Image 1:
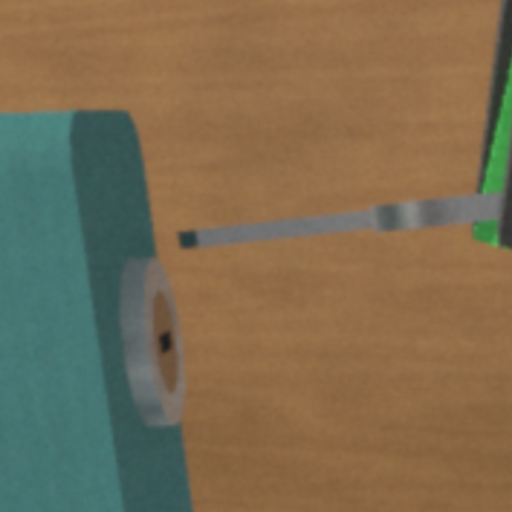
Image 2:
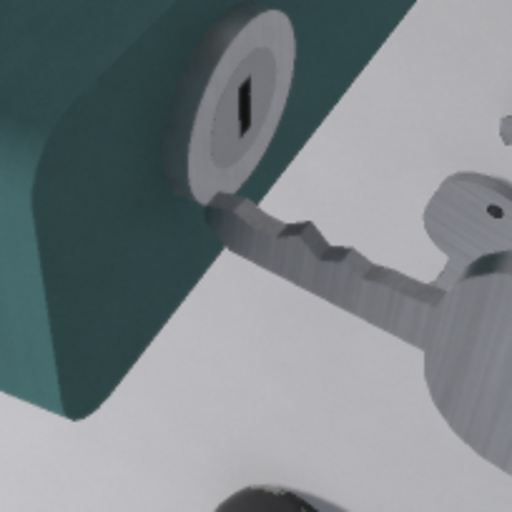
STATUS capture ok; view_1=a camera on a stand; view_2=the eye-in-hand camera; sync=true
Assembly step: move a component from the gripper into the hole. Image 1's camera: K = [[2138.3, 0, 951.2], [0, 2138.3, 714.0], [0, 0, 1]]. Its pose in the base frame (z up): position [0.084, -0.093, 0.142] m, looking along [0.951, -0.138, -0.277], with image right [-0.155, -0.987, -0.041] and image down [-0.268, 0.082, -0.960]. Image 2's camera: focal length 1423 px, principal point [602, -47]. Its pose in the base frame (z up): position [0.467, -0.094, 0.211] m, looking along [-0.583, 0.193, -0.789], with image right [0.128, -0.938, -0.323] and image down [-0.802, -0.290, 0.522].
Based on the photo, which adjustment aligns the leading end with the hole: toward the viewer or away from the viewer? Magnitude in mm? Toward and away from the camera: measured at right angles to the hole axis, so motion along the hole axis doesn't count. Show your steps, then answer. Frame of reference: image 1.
Image 1: leading end at [181, 240], hole at [165, 342]
Image 2: leading end at [211, 205], hole at [244, 107]
Let g be the gap along the axis, d the offset away from image 1's camera, and s the offset downward in image 1
s ≈ -12.3 mm
In image 1 it looks 3.3 mm out along the axis: 0.98 g + 0.2 d = 3.3
In image 2 it looks 9.6 mm across the axis (down is positive): -0.73 d - 0.69 s = 9.6
Solving: g = 3.7 mm, d = -1.5 mm
So: 1.5 mm away
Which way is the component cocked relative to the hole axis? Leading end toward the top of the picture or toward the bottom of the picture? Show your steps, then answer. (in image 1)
Leading end at [181, 240]
30 mm back along its center line: [423, 213]
If it were straight, that would be at [429, 227]
The difference has a component of 14.2 px toward the top of the picture
At about 8.27 px/mm, that's 14.2 / 8.27 = 1.7 mm
Its rear end leans asin(1.7 / 30) = 3° that way, so its leading end points toward the bottom of the picture
So: down
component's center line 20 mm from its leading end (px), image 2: [395, 299]
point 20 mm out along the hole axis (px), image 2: [424, 170]
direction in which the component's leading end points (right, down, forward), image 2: [-0.90, -0.40, 0.18]
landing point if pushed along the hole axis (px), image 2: [176, 192]
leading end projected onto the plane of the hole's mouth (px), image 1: [149, 241]
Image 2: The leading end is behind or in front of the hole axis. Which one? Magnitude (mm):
7.4 mm in front
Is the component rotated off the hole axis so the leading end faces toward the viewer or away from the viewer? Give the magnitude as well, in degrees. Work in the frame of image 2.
2° toward
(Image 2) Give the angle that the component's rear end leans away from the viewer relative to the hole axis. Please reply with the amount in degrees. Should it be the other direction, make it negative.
2
